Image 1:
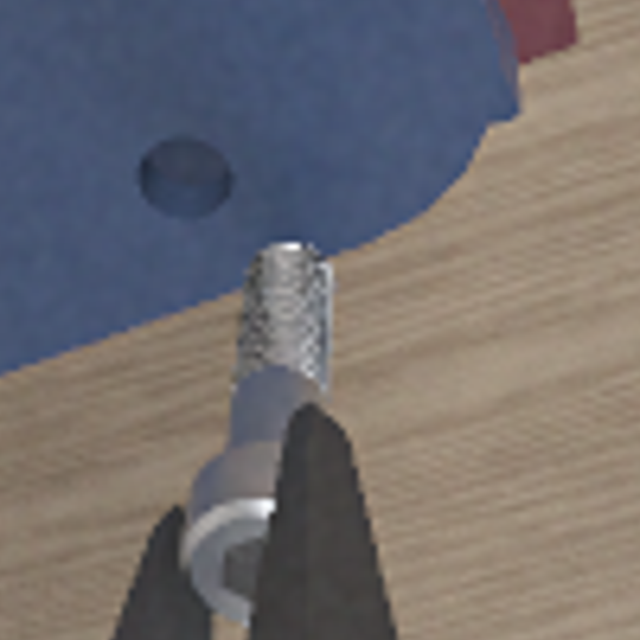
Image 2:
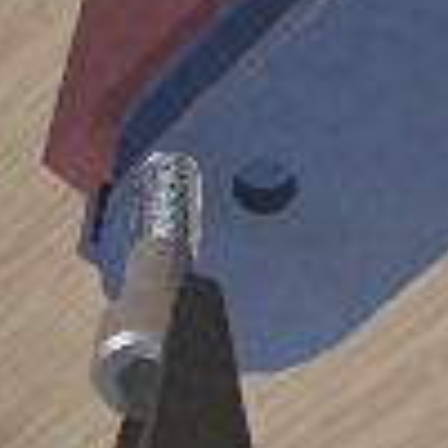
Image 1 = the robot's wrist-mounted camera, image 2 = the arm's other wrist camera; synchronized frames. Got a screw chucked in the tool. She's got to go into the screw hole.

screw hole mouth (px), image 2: (264, 187)
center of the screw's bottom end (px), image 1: (290, 278)
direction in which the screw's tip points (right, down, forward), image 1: [0.00, -0.44, 0.90]
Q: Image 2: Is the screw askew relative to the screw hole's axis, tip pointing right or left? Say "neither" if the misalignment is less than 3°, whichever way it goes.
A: neither
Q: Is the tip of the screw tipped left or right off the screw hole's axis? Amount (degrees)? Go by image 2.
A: 0°
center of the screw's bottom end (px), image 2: (170, 176)
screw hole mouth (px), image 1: (185, 179)
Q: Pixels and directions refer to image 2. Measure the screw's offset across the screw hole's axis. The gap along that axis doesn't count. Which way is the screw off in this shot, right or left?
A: It's off to the left.
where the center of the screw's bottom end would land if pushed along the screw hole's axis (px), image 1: (291, 258)
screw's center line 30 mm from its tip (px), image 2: (155, 327)
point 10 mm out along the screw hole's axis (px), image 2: (264, 232)
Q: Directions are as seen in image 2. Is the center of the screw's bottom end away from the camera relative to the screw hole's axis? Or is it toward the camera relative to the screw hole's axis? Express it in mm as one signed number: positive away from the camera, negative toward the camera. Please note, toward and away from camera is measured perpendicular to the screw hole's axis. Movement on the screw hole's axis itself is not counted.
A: -2.9
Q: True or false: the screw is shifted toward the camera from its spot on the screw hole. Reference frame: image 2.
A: True
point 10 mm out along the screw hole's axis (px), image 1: (174, 239)
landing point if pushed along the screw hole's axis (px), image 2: (172, 162)
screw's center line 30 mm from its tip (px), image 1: (272, 494)
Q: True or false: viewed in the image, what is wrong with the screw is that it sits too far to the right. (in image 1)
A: True
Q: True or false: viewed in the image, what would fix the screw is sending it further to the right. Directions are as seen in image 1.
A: False
